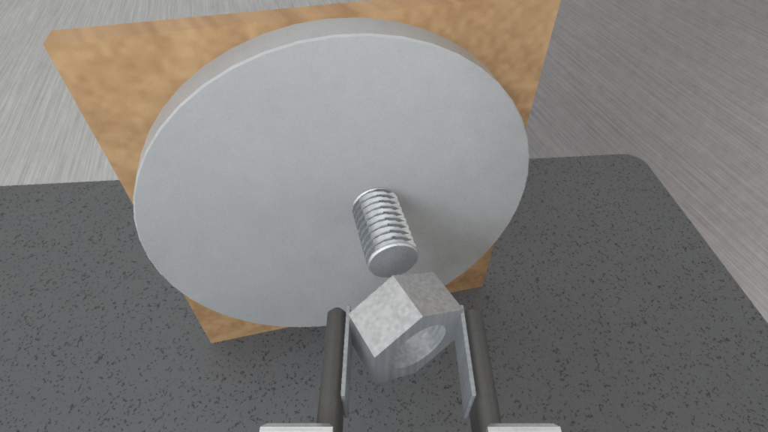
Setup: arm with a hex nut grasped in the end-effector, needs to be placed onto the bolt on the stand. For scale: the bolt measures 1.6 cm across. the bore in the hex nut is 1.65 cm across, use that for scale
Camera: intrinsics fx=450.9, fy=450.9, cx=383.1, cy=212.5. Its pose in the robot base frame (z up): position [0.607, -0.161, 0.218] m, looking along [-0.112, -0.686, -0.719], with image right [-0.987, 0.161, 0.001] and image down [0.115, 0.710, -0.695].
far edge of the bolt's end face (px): [397, 275]
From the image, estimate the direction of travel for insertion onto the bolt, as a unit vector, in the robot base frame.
[0.08, -1.00, 0.00]
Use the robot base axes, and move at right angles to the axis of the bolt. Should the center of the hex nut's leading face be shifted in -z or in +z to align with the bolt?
+z
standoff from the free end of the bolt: 13.7 mm
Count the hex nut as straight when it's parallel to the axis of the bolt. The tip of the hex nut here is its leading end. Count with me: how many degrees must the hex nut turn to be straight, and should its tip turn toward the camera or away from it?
4 degrees, away from the camera.
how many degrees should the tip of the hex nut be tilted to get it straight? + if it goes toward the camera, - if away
-4°
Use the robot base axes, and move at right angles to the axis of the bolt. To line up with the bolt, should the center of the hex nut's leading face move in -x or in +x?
-x
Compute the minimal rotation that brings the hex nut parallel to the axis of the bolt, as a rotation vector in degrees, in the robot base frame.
[0, 0, -16]
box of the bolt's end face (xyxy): [369, 245, 417, 277]
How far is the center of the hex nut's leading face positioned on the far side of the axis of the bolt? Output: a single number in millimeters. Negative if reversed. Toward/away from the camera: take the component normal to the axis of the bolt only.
0.4
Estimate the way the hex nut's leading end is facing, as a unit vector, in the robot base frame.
[0.36, -0.93, 0.01]
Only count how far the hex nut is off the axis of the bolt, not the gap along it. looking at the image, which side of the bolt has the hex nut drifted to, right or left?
left
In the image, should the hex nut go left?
No
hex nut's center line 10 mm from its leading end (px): [411, 335]
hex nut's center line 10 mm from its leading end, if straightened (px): [401, 339]
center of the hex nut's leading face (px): [391, 306]
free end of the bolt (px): [393, 262]
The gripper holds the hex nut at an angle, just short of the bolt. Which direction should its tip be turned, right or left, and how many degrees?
Right, 16 degrees
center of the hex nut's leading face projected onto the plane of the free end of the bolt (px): [379, 267]
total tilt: 16°
